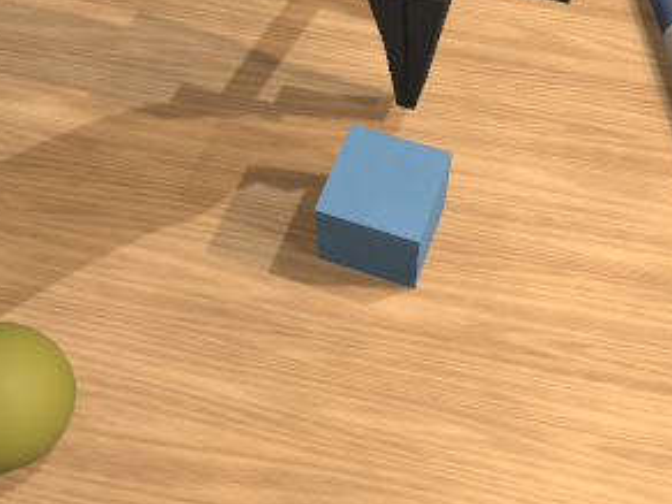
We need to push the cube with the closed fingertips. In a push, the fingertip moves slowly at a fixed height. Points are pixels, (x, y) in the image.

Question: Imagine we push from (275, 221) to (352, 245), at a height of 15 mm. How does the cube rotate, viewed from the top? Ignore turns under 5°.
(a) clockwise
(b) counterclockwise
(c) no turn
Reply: b
